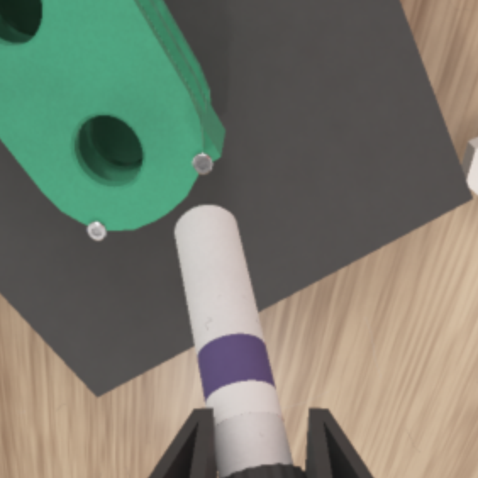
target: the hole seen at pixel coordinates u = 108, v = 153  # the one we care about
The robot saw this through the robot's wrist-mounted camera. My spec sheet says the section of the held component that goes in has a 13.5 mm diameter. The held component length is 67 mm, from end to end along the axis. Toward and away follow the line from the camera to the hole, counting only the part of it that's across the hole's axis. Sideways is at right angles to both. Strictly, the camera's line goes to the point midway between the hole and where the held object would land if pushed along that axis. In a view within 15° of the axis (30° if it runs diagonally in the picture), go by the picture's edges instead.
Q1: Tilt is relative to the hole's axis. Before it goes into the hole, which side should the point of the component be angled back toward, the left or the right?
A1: It should be angled back toward the right.

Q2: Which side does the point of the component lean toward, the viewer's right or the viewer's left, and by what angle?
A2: The viewer's left, 21°

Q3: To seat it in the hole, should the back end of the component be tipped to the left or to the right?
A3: left

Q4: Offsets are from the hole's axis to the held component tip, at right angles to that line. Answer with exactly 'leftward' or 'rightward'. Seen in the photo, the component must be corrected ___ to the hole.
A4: leftward

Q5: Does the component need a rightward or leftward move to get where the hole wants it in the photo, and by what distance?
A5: Leftward, 25 mm

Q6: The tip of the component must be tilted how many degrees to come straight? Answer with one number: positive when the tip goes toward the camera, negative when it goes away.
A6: -18°

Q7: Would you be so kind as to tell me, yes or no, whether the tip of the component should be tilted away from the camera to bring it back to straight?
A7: Yes
